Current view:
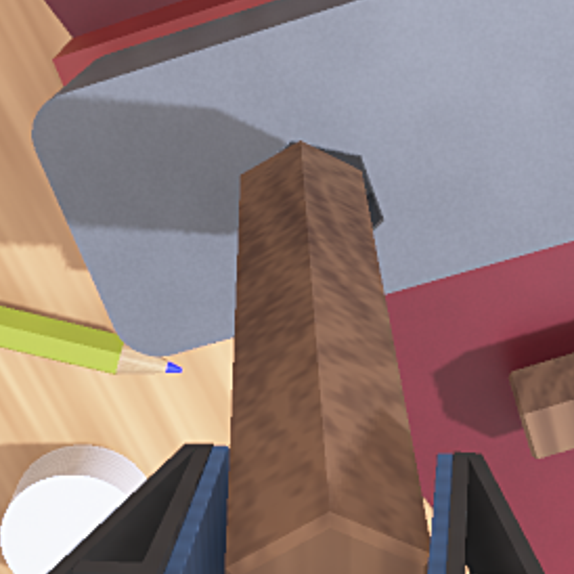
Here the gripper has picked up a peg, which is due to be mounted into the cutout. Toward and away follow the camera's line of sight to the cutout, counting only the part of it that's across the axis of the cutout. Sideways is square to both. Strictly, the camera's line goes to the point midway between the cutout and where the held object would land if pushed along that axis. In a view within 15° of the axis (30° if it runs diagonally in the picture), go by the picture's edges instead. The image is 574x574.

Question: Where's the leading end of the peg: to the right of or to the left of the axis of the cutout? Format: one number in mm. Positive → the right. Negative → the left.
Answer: -2
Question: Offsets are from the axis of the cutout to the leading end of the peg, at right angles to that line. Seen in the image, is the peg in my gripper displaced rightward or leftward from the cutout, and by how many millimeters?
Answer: Leftward, 2 mm
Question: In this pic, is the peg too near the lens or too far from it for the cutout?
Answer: Too near
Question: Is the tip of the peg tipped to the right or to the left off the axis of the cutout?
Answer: left
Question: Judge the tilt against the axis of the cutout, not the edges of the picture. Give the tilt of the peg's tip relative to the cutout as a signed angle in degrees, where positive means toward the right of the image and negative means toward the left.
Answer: -10°
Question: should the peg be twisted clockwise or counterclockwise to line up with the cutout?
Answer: counterclockwise
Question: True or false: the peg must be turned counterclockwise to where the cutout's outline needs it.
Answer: True
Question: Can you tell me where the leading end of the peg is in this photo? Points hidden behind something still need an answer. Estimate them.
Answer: (301, 202)
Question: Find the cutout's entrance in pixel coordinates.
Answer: (313, 205)
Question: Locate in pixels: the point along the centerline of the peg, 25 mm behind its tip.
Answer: (306, 271)
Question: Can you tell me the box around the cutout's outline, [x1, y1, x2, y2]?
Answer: [249, 144, 378, 264]
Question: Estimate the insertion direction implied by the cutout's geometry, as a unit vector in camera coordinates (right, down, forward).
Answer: [0.04, -0.33, 0.94]
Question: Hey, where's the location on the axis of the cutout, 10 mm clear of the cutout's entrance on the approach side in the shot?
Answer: (305, 227)
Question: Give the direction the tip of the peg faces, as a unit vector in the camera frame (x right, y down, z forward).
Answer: [-0.13, -0.37, 0.92]
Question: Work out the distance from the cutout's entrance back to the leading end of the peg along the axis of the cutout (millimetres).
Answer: 10
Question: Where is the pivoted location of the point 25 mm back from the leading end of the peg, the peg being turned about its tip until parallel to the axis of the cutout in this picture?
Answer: (277, 263)
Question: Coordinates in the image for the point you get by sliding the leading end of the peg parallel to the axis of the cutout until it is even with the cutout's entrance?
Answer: (310, 181)
